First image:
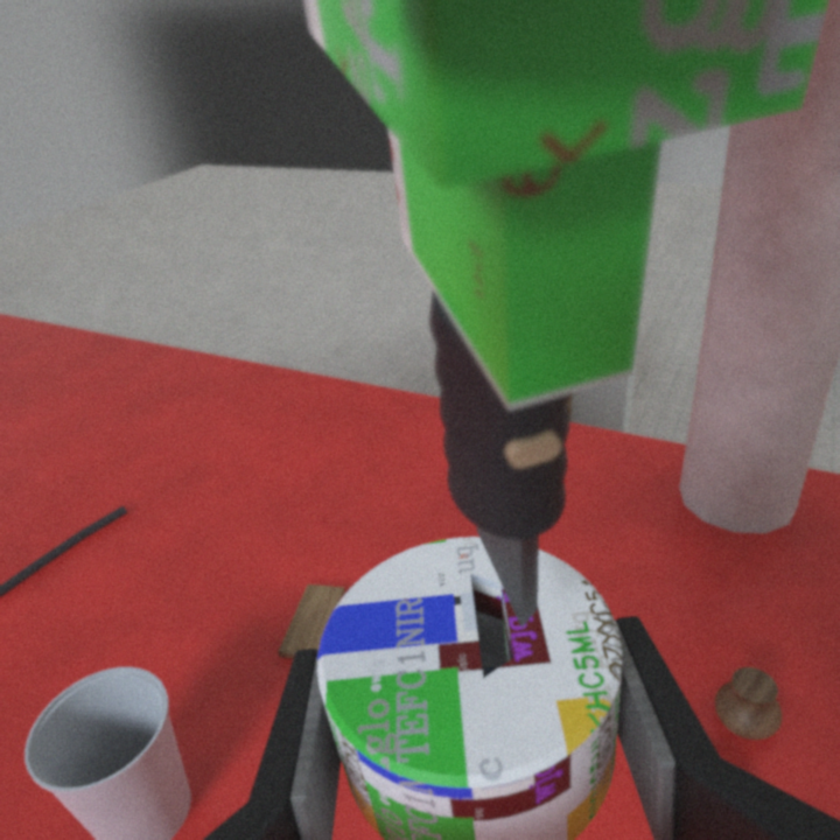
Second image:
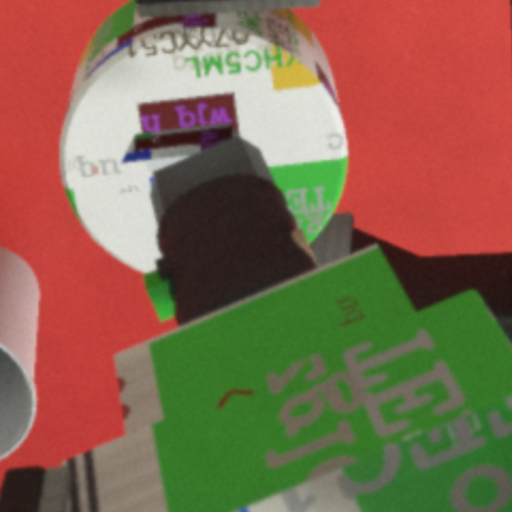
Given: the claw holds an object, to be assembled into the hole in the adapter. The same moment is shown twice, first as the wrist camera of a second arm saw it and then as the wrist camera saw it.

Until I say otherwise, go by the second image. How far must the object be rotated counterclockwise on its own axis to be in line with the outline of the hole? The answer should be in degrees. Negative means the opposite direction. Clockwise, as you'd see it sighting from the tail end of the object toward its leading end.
-14
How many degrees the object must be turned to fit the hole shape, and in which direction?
14° clockwise
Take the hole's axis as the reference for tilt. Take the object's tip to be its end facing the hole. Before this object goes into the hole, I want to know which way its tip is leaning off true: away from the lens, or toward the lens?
Away from the lens
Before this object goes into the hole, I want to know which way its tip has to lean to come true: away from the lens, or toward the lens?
Toward the lens
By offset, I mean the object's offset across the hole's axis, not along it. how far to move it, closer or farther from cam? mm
farther, 3.1 mm
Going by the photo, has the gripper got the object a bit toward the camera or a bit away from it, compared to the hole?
A bit toward the camera, 3.1 mm.
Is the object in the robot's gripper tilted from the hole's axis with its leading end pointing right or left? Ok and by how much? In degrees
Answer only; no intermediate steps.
9 degrees left
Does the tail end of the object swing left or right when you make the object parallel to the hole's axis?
left
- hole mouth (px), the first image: [491, 620]
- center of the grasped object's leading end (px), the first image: [508, 575]
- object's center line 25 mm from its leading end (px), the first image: [503, 445]
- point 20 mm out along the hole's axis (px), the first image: [482, 519]
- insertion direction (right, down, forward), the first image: [0.11, 0.84, 0.53]
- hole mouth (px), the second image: [183, 142]
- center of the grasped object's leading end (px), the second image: [200, 161]
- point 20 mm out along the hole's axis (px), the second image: [180, 206]
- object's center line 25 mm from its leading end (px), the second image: [230, 247]
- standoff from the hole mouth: 12.1 mm
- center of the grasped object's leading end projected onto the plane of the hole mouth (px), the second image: [200, 124]
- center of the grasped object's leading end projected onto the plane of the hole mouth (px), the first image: [511, 634]
